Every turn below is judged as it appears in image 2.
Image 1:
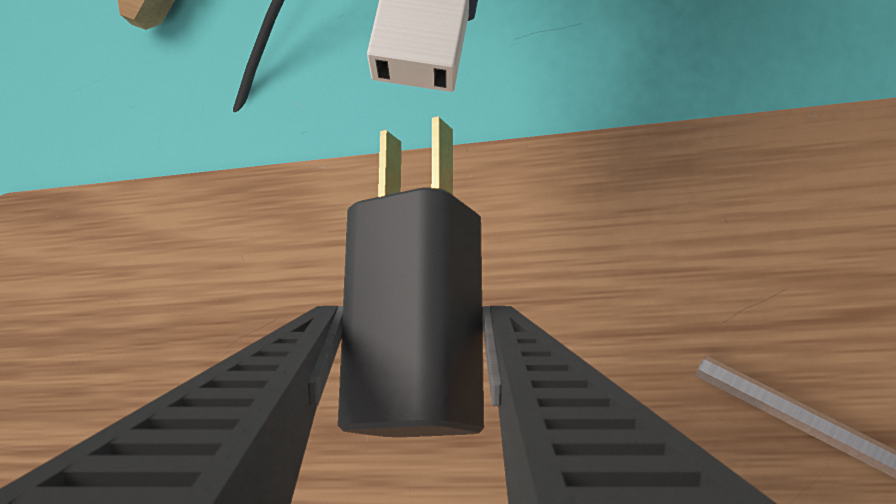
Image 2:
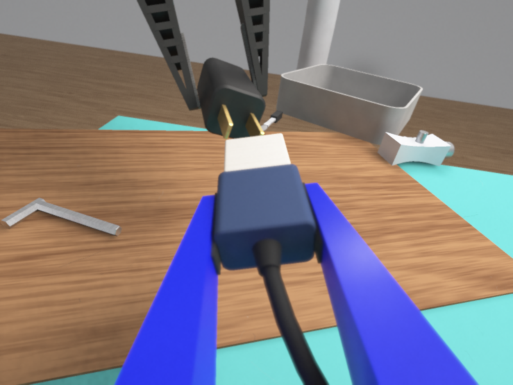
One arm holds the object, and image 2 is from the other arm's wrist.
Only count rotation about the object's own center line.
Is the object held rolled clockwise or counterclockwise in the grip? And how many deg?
28 degrees clockwise
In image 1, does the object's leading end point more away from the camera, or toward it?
away
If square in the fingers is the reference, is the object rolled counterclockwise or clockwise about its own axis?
clockwise
